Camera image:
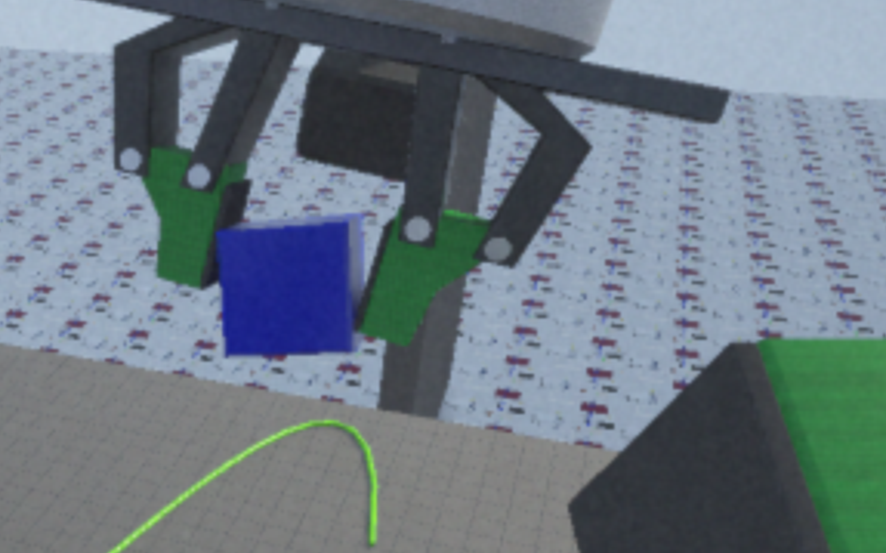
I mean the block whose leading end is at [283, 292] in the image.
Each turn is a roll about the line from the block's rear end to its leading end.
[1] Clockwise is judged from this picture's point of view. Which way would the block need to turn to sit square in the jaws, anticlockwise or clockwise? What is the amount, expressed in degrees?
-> Clockwise, 18°
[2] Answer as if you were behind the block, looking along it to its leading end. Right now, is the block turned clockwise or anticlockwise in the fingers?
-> Clockwise
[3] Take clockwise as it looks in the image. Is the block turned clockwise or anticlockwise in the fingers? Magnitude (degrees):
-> Anticlockwise, 18°
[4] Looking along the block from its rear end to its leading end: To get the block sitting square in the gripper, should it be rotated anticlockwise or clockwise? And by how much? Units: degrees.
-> Anticlockwise, 18°
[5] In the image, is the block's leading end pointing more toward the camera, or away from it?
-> Toward
